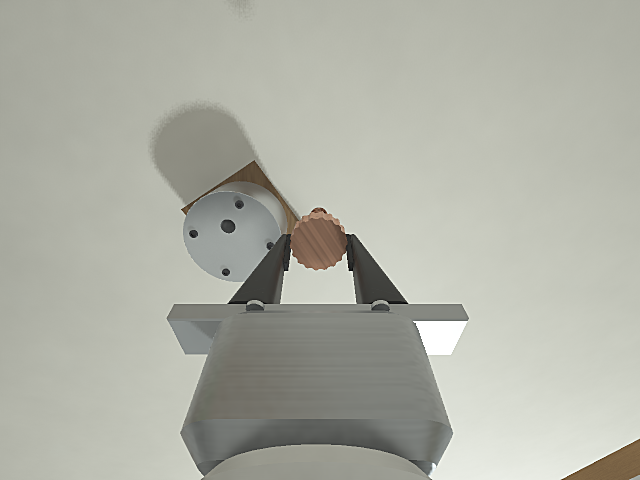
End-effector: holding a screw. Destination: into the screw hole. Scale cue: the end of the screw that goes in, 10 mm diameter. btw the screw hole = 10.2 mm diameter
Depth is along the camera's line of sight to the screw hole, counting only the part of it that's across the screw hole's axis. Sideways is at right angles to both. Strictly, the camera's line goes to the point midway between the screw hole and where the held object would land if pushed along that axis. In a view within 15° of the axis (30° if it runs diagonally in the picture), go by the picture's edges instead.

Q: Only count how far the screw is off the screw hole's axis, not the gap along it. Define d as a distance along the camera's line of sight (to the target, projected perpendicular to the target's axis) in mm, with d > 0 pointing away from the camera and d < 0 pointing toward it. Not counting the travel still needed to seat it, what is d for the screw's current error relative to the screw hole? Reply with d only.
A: -46.9

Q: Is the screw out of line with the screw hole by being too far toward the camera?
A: Yes

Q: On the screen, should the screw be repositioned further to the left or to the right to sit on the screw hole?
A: It should be repositioned further to the left.
